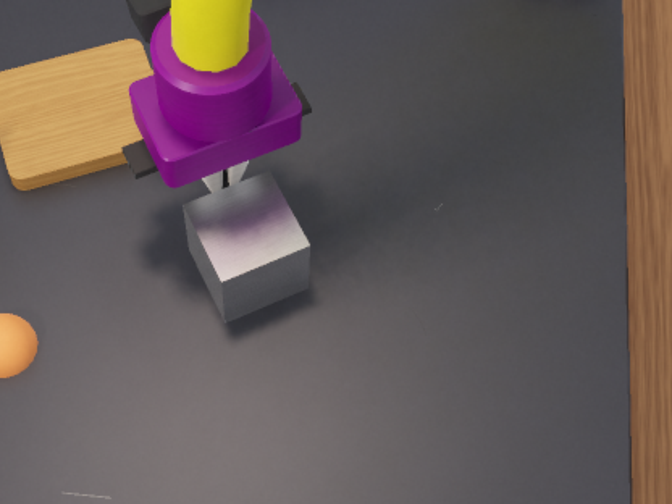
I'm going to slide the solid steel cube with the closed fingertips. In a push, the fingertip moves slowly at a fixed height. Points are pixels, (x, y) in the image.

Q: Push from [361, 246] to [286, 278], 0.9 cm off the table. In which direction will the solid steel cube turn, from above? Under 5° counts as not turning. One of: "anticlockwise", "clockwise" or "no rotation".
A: clockwise

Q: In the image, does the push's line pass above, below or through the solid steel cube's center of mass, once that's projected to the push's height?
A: Below it

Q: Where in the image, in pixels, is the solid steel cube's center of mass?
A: [247, 247]
